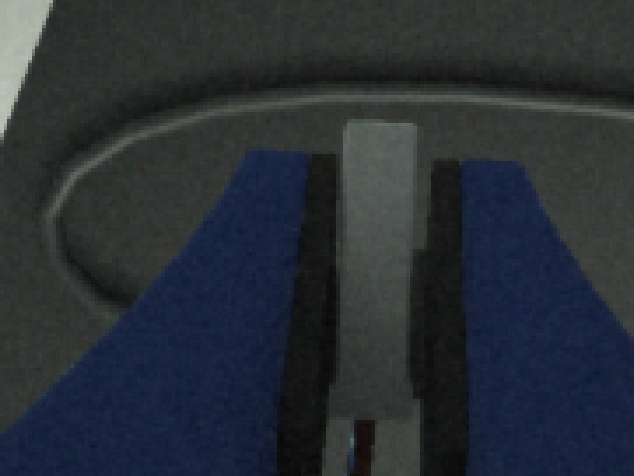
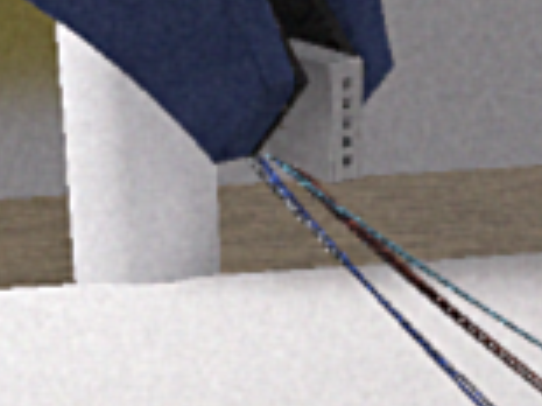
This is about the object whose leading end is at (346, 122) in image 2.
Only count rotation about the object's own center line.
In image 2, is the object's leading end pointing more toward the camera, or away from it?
Toward
